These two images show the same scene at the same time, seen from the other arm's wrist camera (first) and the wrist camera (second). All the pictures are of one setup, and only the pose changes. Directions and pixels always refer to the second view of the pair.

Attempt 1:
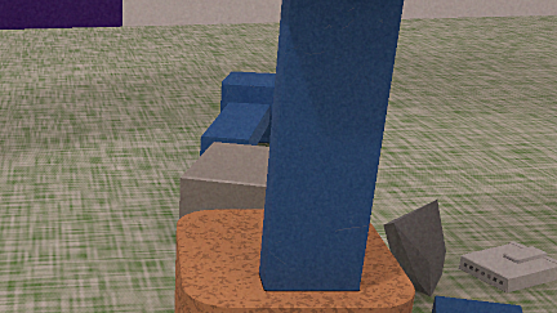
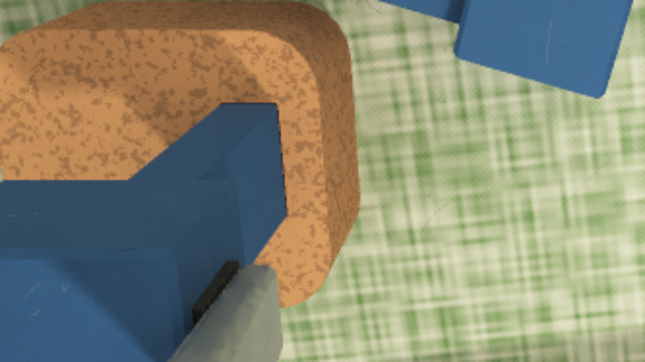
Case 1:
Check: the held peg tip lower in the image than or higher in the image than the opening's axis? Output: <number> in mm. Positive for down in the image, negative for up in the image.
0.0
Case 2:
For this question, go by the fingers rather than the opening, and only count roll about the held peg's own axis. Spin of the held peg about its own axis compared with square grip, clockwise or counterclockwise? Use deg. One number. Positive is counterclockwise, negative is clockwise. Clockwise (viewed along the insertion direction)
0
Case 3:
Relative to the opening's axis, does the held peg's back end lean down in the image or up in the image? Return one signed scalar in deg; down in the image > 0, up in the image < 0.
0

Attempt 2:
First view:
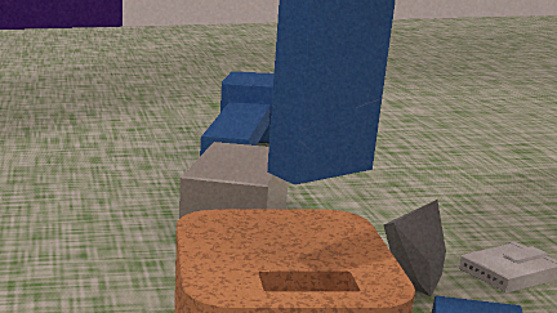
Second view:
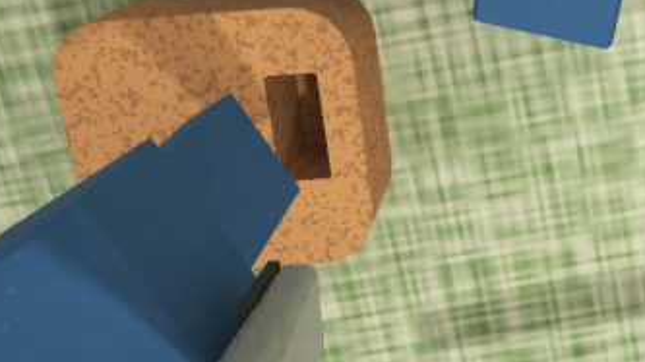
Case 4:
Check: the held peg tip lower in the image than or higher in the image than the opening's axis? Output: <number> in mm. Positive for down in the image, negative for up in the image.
-0.7
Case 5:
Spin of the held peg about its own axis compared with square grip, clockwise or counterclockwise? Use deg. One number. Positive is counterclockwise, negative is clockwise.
31
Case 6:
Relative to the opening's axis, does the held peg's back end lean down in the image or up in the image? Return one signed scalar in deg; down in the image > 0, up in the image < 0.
0

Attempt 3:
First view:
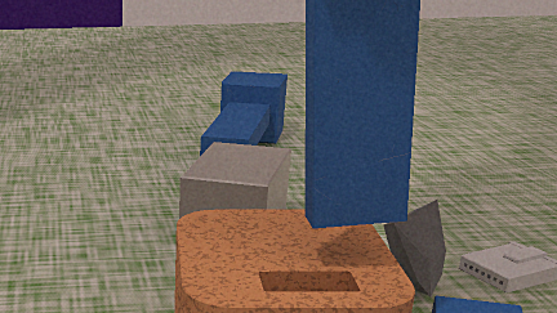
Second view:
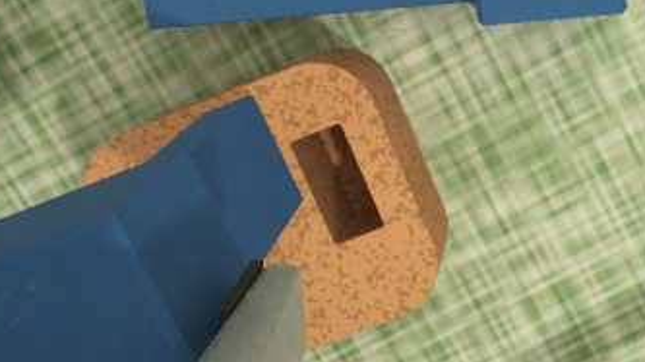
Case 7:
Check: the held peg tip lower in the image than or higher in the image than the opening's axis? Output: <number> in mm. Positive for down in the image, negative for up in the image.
-7.1
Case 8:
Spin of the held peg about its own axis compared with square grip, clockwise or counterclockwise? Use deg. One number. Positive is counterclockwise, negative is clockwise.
21
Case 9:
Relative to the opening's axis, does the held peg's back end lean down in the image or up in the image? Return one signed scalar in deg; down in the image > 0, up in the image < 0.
6
